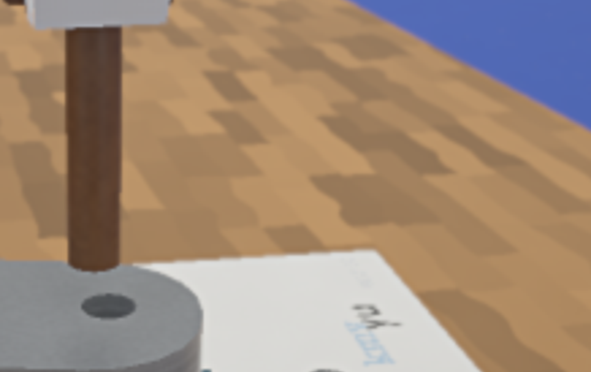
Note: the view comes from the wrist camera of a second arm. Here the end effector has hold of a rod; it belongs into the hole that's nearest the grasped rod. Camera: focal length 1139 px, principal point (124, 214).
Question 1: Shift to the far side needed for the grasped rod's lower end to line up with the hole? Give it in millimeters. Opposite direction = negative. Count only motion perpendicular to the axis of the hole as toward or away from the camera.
0
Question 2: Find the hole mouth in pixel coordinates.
(108, 306)
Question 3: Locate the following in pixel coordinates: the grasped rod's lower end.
(94, 260)
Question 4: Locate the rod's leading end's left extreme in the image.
(67, 260)
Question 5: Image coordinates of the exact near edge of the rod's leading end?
(93, 272)
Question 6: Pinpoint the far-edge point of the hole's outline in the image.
(108, 293)
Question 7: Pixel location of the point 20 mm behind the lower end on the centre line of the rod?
(93, 68)
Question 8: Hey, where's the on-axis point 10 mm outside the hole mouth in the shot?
(108, 216)
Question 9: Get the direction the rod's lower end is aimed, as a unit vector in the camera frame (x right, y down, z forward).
[-0.01, 0.92, 0.38]
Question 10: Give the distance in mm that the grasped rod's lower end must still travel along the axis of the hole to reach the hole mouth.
5 mm
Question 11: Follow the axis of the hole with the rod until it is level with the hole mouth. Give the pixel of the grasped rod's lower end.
(94, 307)
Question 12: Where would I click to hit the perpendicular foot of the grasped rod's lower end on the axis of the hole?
(108, 259)
